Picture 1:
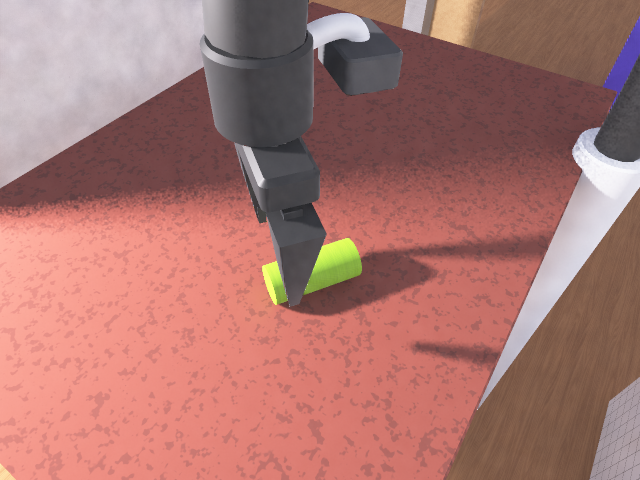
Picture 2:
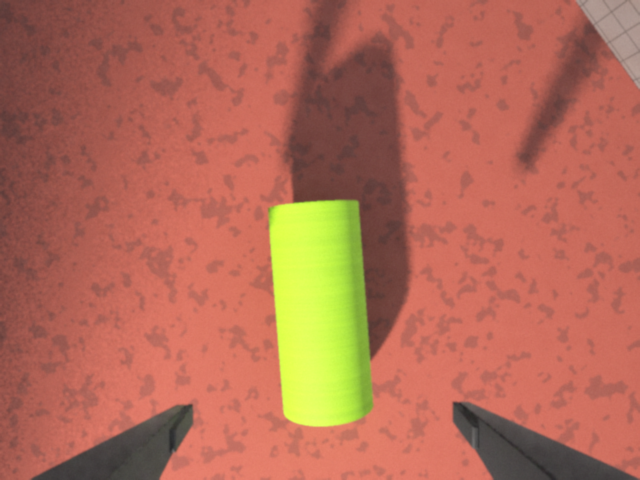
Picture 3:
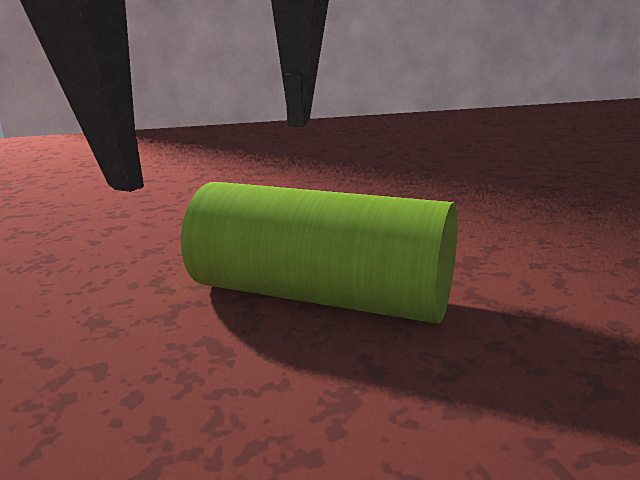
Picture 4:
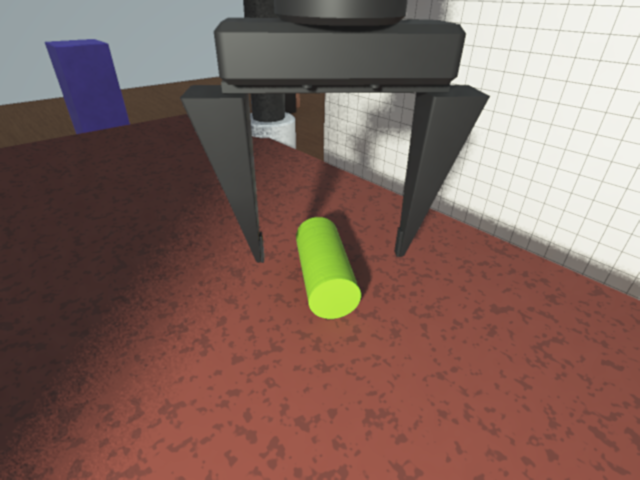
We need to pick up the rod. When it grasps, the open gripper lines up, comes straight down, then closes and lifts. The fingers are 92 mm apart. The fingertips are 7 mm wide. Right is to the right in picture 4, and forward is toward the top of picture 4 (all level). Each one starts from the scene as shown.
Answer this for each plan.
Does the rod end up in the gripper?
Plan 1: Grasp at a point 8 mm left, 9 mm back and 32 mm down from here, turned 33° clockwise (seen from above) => No.
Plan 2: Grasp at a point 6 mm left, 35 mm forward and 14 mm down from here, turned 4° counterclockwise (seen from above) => No.
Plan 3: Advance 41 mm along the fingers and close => Yes.
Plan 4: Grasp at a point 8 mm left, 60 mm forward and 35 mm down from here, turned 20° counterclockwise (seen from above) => Yes.
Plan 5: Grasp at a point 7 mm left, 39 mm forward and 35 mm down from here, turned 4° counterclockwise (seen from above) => Yes.
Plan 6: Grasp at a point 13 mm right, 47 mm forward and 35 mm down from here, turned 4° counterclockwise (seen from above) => Yes.
